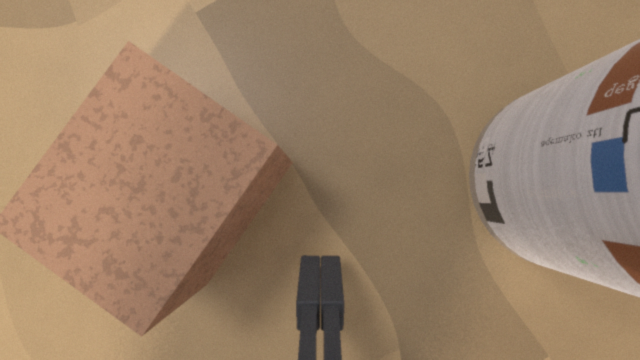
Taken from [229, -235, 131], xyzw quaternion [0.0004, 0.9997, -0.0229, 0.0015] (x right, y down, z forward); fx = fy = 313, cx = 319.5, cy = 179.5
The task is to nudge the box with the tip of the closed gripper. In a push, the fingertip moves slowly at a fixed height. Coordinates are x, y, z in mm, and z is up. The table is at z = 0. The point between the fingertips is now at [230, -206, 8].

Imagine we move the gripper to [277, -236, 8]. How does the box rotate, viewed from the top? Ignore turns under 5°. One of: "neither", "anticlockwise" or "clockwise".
neither
